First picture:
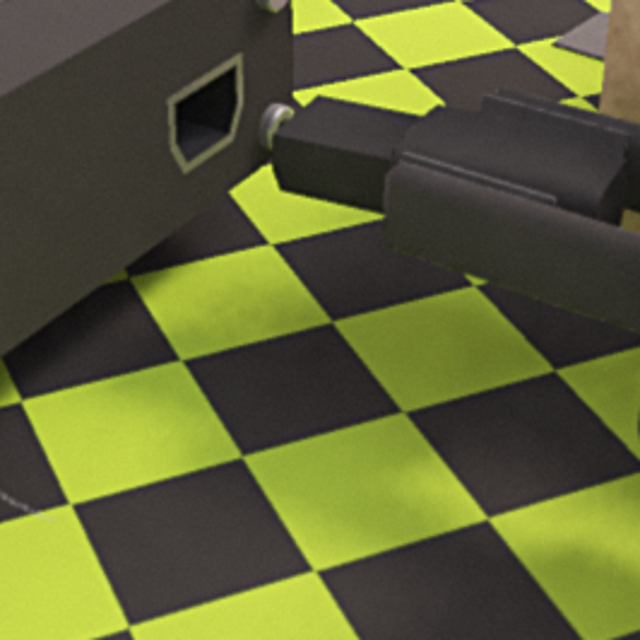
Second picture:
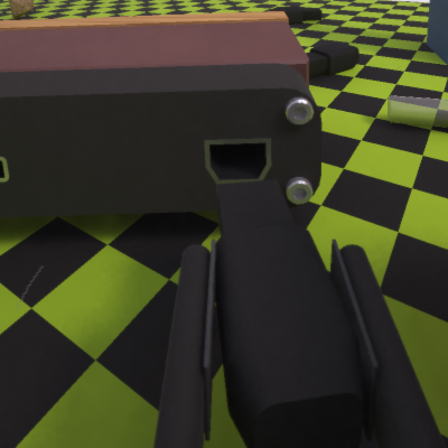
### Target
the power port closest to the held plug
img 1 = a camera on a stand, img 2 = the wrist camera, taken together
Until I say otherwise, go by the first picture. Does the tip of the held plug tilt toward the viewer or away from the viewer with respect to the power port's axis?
toward

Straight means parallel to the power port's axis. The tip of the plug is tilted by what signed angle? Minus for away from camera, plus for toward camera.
+6.2°
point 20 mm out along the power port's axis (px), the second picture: (240, 220)

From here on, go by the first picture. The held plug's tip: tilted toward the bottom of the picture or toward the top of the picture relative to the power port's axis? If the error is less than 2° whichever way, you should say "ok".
down

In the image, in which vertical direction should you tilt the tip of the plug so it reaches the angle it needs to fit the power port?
Up

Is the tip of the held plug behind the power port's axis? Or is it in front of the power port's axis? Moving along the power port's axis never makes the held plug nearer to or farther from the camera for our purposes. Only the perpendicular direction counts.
behind
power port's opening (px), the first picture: (207, 116)
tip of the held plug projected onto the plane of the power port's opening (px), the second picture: (244, 165)
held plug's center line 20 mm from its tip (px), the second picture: (267, 278)
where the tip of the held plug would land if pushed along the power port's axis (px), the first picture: (214, 120)
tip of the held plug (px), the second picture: (246, 200)

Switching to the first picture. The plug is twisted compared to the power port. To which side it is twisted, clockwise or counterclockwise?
Clockwise

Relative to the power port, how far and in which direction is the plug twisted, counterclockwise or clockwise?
It's twisted 2.0° clockwise.
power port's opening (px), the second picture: (238, 161)
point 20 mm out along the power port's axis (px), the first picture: (336, 157)
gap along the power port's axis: 1.26 cm
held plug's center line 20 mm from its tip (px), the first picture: (441, 176)
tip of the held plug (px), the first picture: (294, 145)

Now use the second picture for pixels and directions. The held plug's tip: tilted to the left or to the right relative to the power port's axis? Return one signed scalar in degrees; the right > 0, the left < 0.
-7.8

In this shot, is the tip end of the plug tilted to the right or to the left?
It's tilted to the left.

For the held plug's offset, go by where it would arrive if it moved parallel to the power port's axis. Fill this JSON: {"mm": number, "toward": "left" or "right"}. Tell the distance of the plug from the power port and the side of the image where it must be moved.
{"mm": 1.5, "toward": "left"}

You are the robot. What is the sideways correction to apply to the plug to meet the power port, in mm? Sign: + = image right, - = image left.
-1.5 mm
